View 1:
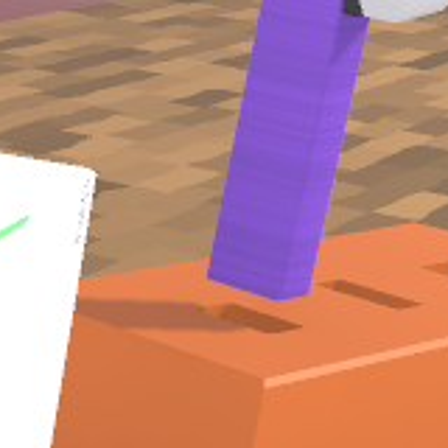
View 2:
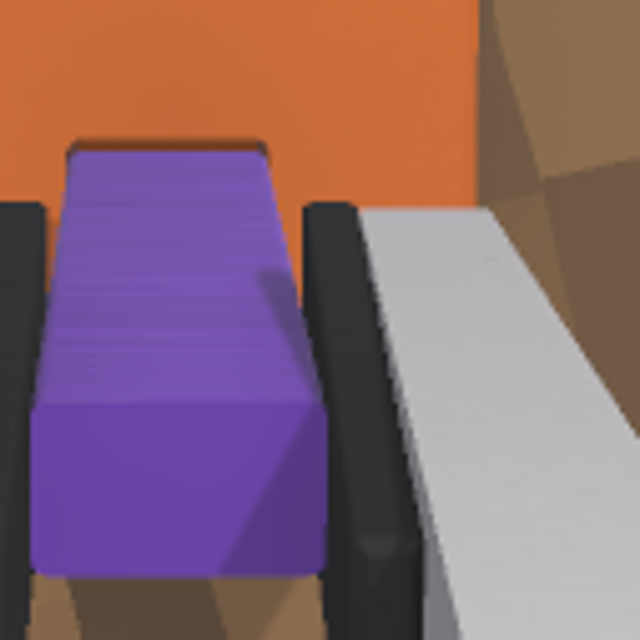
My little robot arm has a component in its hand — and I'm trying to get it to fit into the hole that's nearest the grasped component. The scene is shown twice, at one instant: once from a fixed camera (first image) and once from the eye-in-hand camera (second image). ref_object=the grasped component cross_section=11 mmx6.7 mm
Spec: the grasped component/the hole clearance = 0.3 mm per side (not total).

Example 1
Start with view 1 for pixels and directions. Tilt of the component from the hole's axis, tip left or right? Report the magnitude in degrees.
Left, 0.3°
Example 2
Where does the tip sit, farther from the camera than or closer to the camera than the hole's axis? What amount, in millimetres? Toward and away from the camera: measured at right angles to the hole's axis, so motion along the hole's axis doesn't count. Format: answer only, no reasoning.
Farther, 0.2 mm
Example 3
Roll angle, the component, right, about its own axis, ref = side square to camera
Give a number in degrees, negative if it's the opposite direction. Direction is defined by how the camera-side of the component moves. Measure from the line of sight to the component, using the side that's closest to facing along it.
-34.1
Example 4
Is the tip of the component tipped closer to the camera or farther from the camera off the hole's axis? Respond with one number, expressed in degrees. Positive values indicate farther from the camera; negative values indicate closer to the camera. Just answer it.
0.2
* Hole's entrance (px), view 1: (249,318)
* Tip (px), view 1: (256,286)
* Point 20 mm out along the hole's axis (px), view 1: (282,157)
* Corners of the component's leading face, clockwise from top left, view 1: (204,277), (237,271), (310,295), (277,301)
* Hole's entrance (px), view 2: (167,201)
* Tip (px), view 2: (167,211)
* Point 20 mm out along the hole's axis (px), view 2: (168,273)
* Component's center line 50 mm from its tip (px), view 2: (177,446)
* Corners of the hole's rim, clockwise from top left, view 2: (65,138), (270,138), (269,264), (66,264)
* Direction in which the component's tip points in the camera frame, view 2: [-0.01, -0.15, 0.99]
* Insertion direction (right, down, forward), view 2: [0.00, -0.15, 0.99]
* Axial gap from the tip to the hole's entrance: 4.0 mm
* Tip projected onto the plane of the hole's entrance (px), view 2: (167,198)
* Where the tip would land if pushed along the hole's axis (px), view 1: (250,317)
